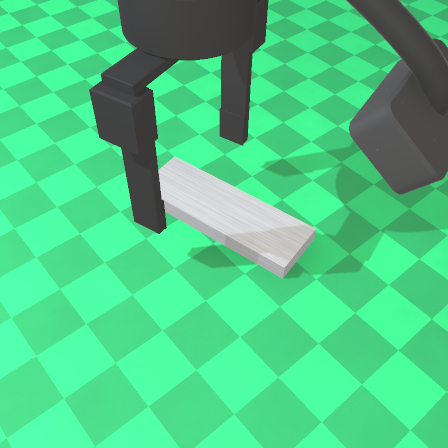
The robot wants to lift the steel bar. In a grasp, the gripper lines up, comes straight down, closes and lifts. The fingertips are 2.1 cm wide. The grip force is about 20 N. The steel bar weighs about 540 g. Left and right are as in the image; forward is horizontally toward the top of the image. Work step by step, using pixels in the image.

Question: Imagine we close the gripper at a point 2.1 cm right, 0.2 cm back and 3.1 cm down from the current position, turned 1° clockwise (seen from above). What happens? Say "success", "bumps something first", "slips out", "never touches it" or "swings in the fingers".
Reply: Open fingertips: (187, 253) and (257, 173)
Their height above the table: 0.8 cm
Way in: clear.
The fingers overlap it by 0.4 cm from their tips.
Width at the pads: 4.3 cm
Once gripped, the pads press on it head-on.
Weight: about 540 g
Center of mass: (224, 212), 0.0 cm horizontally from the middle of where it's gripped
The pads can hold that.
Answer: success
